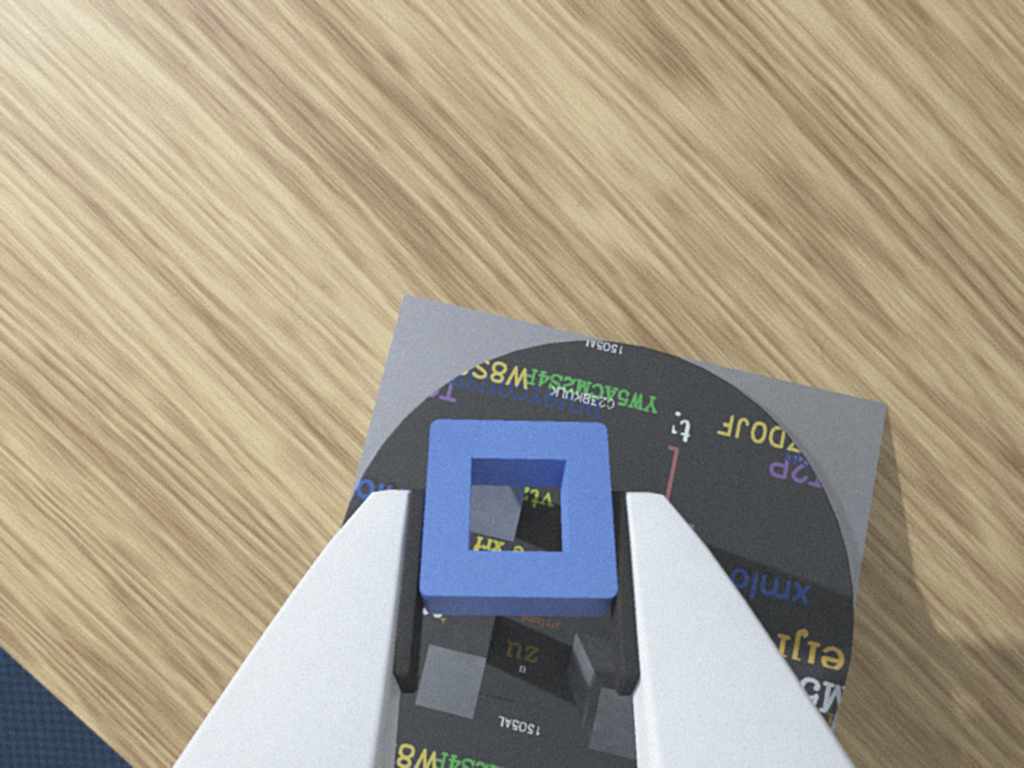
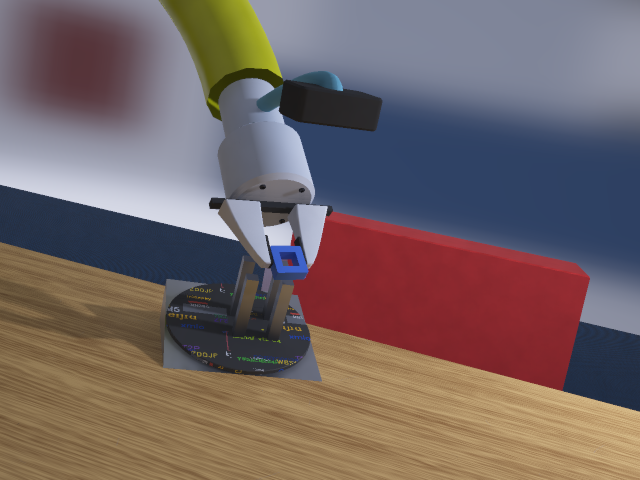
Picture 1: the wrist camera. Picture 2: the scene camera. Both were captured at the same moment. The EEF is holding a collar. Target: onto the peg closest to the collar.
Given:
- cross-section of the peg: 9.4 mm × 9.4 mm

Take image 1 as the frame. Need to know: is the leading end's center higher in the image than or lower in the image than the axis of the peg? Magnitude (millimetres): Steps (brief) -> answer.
Leading end at (516, 528), peg at (492, 506)
Gap along the axis ≈ 12.0 mm
Pushed straight on, it lands at (516, 526)
Its miss has a component of 19.8 px down in the image
Scale that way ≈ 6.16 px/mm
Offset = 19.8 / 6.16 = 3.2 mm
So: lower, 3.2 mm

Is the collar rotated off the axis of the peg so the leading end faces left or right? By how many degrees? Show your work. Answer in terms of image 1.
Leading end at (516, 528)
10 mm back along its center line: (519, 503)
If it were straight, that would be at (516, 530)
The difference has a component of 3.0 px right
At about 7.31 px/mm, that's 3.0 / 7.31 = 0.4 mm
Its back end leans asin(0.4 / 10) = 2° that way, so its leading end points left
So: left, 2°

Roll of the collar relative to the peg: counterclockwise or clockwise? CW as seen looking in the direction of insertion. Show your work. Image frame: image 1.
Across its leading end, its midline runs from (429, 527) to (602, 529)
Matched to the peg, that would run from (432, 509) to (601, 548)
So it's rolled about 13° counterclockwise
So: counterclockwise

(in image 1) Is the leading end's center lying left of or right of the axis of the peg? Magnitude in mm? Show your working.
Leading end at (516, 528), peg at (492, 506)
Gap along the axis ≈ 12.0 mm
Pushed straight on, it lands at (516, 526)
Its miss has a component of 24.3 px right
Scale that way ≈ 6.07 px/mm
Offset = 24.3 / 6.07 = 4.0 mm
So: right, 4.0 mm

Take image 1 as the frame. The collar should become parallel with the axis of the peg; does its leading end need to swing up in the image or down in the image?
up

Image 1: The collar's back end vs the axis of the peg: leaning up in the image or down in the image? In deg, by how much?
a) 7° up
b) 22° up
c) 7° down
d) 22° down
b
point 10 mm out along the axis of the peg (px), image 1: (489, 506)
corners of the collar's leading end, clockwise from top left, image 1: (434, 449), (597, 452), (607, 617), (424, 614)
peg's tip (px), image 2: (287, 281)
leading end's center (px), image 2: (285, 266)
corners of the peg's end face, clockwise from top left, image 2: (281, 277), (292, 279), (294, 285), (282, 284)
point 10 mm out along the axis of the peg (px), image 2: (290, 271)
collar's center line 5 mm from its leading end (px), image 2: (287, 262)
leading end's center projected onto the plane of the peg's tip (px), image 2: (281, 279)

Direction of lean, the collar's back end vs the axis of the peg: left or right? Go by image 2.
right
